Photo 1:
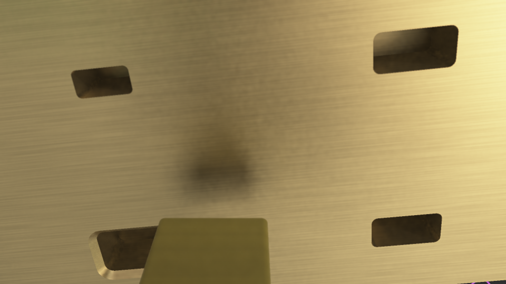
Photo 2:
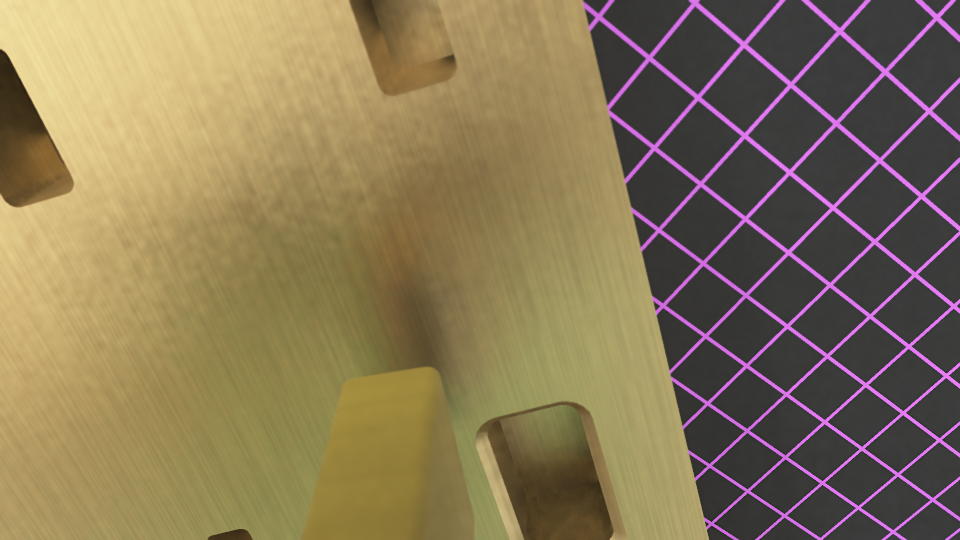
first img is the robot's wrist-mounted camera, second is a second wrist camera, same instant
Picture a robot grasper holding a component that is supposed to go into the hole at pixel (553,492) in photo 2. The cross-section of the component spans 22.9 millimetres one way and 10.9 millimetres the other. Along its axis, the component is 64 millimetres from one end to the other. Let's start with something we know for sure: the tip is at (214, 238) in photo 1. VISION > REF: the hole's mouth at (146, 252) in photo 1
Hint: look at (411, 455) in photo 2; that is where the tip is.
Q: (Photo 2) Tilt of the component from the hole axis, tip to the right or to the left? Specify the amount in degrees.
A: 0°
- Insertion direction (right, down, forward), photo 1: [0.00, -0.42, 0.91]
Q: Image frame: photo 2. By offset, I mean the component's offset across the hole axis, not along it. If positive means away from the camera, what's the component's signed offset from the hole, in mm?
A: -16.4 mm
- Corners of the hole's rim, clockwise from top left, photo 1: (92, 236), (189, 228), (197, 267), (104, 275)
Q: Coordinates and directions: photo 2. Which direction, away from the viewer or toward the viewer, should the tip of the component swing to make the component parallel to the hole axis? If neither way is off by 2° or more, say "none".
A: none
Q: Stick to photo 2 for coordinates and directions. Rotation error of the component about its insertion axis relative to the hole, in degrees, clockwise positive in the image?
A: +6
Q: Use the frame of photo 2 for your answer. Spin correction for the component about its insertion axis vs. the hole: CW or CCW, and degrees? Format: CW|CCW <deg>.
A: CCW 6
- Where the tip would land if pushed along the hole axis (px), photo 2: (418, 391)
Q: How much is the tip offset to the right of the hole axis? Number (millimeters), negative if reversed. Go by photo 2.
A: -17.5
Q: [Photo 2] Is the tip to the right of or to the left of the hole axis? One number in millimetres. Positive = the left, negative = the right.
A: 17.5
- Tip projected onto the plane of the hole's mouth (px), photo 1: (218, 204)
